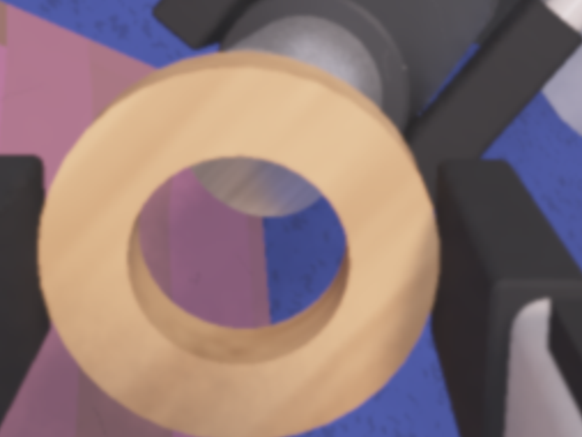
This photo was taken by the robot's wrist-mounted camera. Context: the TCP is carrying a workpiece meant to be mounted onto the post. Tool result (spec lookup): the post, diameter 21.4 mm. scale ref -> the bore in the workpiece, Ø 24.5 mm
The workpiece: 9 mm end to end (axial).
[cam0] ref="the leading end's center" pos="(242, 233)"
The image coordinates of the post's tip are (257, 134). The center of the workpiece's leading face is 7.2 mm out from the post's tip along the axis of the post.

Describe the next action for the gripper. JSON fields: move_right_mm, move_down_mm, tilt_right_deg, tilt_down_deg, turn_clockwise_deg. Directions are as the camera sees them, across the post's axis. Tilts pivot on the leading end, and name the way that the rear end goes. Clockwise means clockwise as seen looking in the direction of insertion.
{"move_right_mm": -0.7, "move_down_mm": -9.9, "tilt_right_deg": -19, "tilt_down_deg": 3, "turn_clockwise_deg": 0}
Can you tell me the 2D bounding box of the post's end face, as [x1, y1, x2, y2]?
[177, 49, 341, 216]
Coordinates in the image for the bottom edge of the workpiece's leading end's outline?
(244, 400)
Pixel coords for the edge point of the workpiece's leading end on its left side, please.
(57, 229)
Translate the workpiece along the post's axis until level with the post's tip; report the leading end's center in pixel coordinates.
(264, 210)
